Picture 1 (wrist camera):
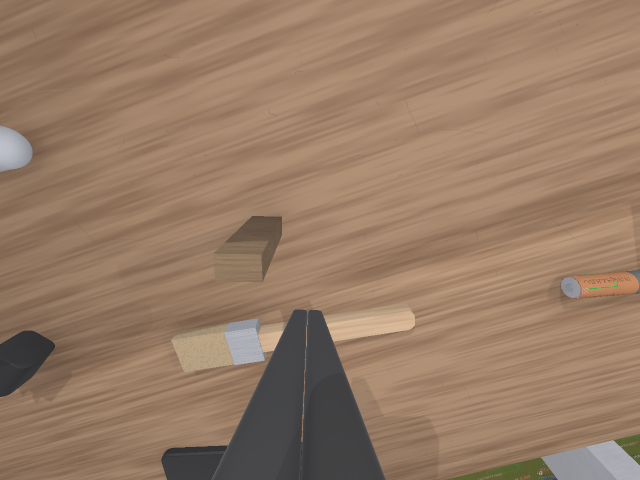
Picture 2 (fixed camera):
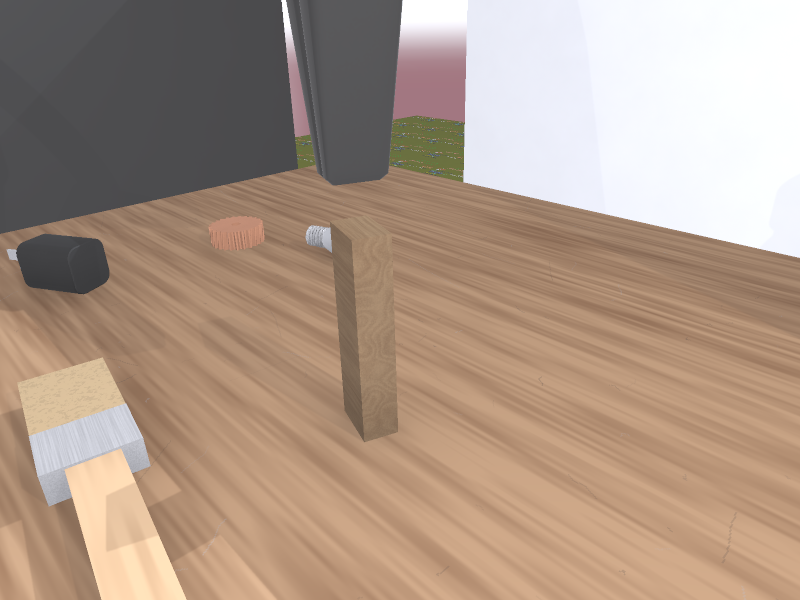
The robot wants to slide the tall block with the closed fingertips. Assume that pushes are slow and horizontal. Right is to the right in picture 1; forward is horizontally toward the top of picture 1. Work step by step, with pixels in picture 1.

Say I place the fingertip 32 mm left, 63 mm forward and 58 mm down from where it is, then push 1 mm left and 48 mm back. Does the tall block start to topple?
Center of mass: (256, 241)
Path: (248, 158) to (253, 244)
The push is 49 mm up, and the edge of the base is 7 mm past the center of mass.
Tipping takes table friction over about 0.1, and most tables have more.
Answer: Yes.
